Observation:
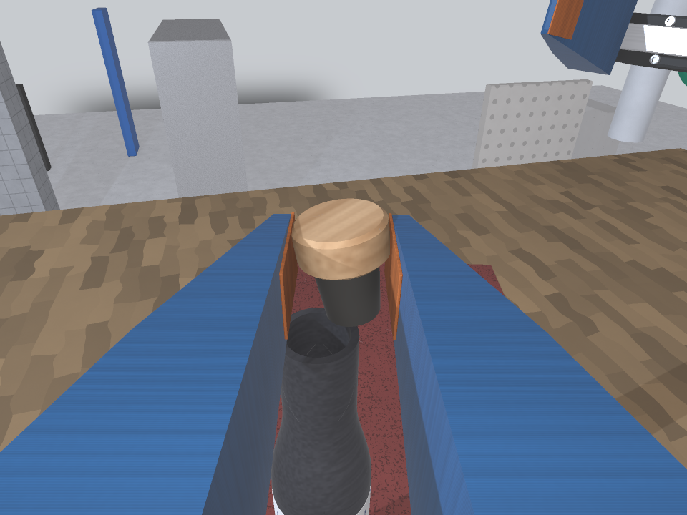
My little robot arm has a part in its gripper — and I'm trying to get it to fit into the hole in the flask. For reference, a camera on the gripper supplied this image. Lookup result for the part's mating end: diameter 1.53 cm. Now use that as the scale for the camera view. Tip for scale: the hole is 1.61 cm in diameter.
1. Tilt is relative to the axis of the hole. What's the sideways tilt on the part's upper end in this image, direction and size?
Left, 9°
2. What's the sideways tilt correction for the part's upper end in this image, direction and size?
Right, 9°
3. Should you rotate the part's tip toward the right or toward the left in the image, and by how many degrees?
Toward the left, 9°
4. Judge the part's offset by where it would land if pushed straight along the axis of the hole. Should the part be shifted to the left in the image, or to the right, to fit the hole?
It should be shifted to the left.
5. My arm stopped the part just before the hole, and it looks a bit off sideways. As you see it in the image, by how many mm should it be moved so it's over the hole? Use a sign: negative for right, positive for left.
+9 mm
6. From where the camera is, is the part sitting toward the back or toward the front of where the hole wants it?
back
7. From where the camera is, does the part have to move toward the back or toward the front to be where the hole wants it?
front
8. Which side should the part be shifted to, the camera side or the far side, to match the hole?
The camera side, 4 mm.
